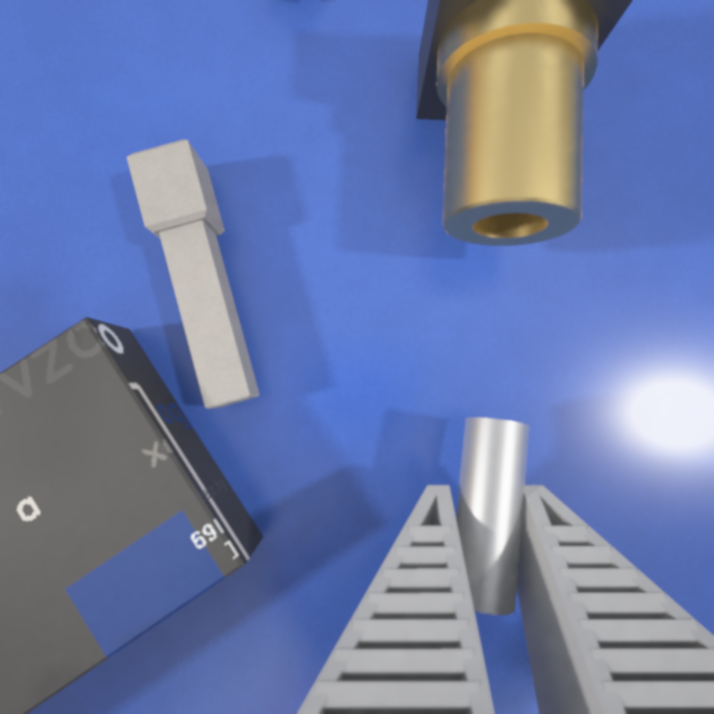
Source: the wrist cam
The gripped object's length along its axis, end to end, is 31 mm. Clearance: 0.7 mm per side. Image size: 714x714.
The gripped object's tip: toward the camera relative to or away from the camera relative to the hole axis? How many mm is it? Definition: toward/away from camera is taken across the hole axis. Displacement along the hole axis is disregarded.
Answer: away, 5.9 mm
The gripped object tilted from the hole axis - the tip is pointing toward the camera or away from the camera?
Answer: away
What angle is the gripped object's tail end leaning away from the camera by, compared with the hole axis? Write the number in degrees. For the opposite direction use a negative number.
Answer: -8
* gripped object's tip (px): [496, 422]
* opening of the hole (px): [509, 226]
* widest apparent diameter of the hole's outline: 75 px
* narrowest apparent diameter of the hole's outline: 25 px
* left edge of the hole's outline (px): [472, 228]
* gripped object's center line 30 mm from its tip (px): [481, 598]
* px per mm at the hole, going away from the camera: 2.0
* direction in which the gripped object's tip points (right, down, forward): [0.14, -0.97, 0.19]
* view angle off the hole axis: 71 degrees
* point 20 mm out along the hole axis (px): [506, 340]
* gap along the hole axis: 34.3 mm
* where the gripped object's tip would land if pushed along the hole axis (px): [501, 237]
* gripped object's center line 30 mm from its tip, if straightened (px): [492, 592]
